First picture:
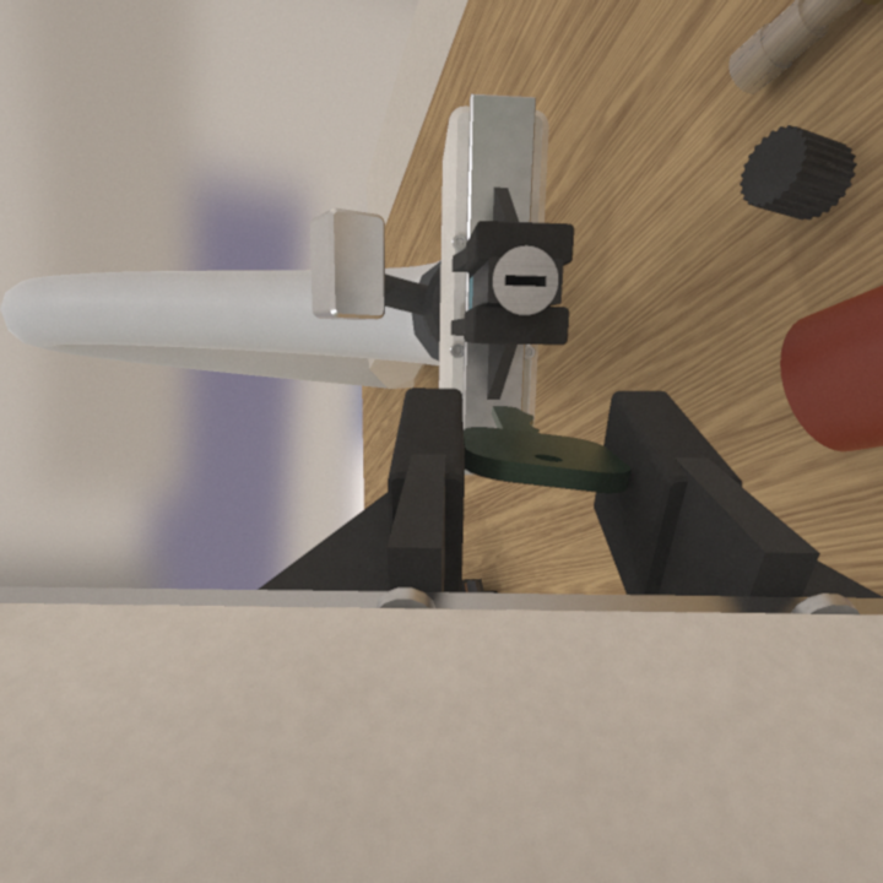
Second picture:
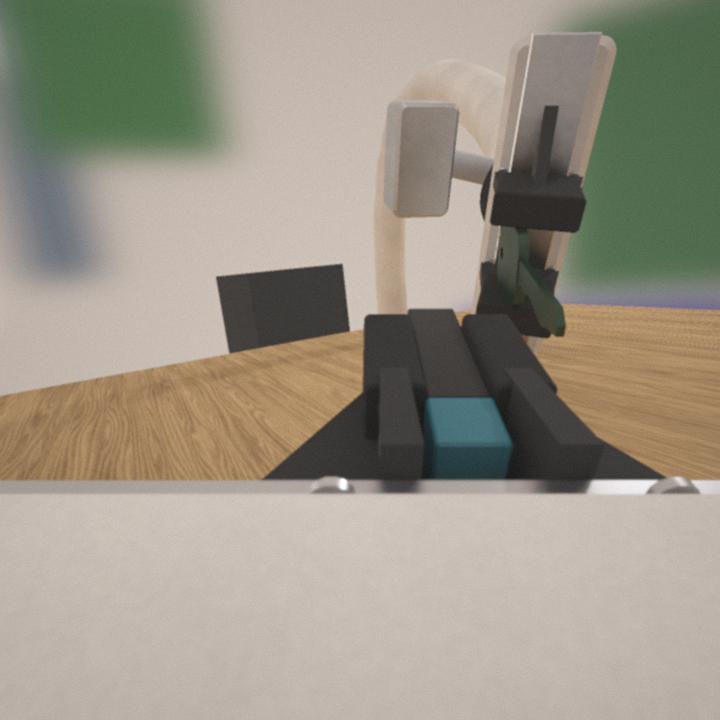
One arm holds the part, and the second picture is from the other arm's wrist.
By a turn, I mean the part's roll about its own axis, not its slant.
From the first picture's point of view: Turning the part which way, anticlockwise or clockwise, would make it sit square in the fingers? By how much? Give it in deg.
6° anticlockwise

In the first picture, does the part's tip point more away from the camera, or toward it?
away

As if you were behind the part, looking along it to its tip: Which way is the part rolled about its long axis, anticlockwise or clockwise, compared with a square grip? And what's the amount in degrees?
6° clockwise

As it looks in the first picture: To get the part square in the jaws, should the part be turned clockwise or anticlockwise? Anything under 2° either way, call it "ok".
anticlockwise

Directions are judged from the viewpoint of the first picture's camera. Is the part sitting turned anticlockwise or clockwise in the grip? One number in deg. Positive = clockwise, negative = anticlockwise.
6
